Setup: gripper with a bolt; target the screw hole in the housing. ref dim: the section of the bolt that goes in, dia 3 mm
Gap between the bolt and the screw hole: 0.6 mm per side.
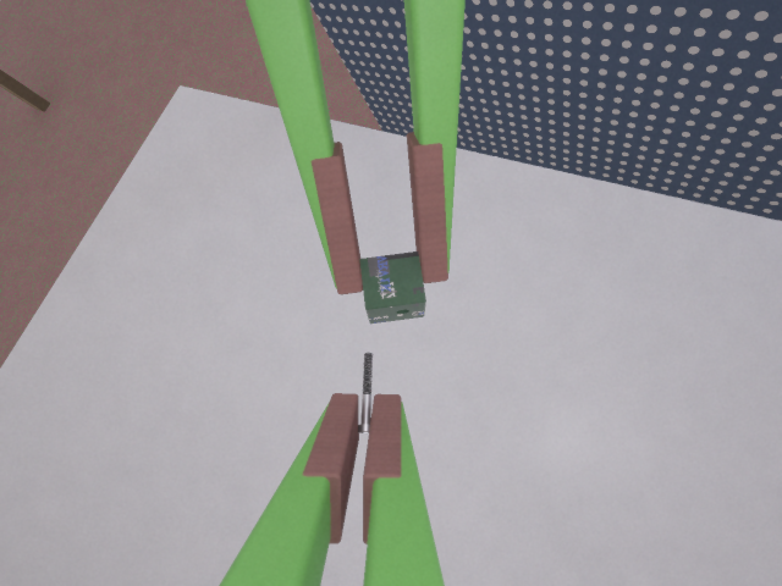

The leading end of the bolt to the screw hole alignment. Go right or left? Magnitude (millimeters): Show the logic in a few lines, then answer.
Tip at (368, 353), screw hole at (402, 311)
Gap along the axis ≈ 11.2 mm
Pushed straight in, it lands at (364, 319)
Its miss has a component of 38.8 px left
Scale that way ≈ 3.1 px/mm
Offset = 38.8 / 3.1 = 12.5 mm
Answer: Right, 12.5 mm
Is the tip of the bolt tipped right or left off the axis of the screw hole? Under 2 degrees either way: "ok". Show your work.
Tip at (368, 353)
20 mm back along its center line: (365, 418)
If it were straight, that would be at (375, 418)
The difference has a component of 9.4 px left
At about 3.34 px/mm, that's 9.4 / 3.34 = 2.8 mm
Its back end leans asin(2.8 / 20) = 8° that way, so its tip points right
Answer: Right
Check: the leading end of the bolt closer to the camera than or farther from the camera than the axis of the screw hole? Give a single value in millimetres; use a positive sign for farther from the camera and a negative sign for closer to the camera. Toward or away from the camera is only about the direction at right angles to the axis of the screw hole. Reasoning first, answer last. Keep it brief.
Tip at (368, 353), screw hole at (402, 311)
Gap along the axis ≈ 11.2 mm
Pushed straight in, it lands at (364, 319)
Its miss has a component of 3.2 px farther from the camera
Scale that way ≈ 0.91 px/mm
Offset = 3.2 / 0.91 = 3.5 mm
Answer: 3.5
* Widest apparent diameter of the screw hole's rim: 13 px
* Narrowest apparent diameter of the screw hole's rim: 4 px
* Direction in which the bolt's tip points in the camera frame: [0.02, -0.91, 0.42]
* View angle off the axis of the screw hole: 73 degrees
